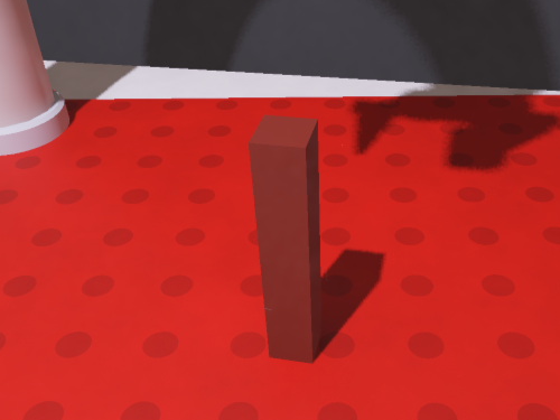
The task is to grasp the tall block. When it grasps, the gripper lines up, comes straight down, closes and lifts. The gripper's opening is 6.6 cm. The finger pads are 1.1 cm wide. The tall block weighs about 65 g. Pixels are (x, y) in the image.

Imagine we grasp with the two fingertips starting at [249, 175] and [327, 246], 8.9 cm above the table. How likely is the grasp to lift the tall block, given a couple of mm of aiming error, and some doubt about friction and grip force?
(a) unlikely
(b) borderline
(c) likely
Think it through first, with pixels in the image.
Way in: clear.
The fingers overlap it by 3.8 cm from their tips.
Width at the pads: 3.3 cm
Once gripped, the pads press on it head-on.
Weight: about 65 g
Center of mass: [290, 251], 0.2 cm horizontally from the middle of where it's gripped
The pads can hold that.
Answer: c
